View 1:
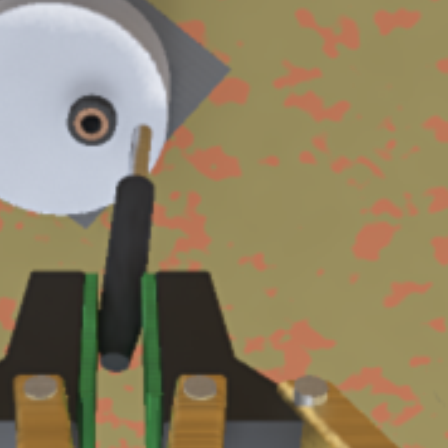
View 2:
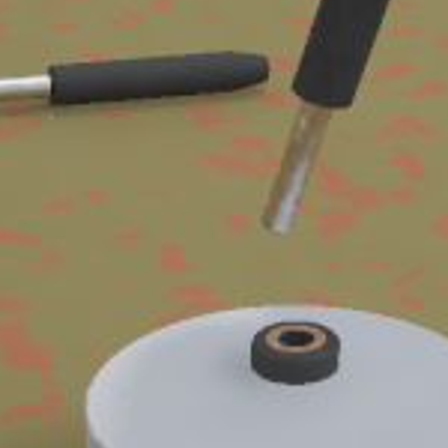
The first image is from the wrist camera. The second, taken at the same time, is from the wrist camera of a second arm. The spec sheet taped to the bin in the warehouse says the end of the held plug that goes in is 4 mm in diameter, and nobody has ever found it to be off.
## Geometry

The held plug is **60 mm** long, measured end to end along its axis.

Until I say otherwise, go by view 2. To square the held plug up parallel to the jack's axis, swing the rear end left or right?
Left

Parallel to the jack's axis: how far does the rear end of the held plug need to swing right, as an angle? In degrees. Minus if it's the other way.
-17

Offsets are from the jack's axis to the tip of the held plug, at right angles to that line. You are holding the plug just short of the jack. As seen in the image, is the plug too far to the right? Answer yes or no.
No

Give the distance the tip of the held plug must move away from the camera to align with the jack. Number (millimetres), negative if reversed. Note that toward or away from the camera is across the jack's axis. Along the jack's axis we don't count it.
-11.5
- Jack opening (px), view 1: [91, 124]
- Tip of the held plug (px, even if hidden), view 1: [142, 130]
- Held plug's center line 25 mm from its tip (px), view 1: [132, 214]
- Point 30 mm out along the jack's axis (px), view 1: [76, 184]
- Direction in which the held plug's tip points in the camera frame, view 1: [0.09, -0.69, 0.72]
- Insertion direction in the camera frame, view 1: [0.06, -0.45, 0.89]
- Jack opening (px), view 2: [295, 338]
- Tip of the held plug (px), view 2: [274, 228]
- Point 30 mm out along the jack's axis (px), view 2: [303, 101]
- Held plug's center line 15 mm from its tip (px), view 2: [313, 118]
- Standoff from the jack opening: 9.5 mm
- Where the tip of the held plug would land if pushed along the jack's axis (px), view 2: [272, 297]
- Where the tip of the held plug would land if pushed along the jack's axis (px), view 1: [144, 113]
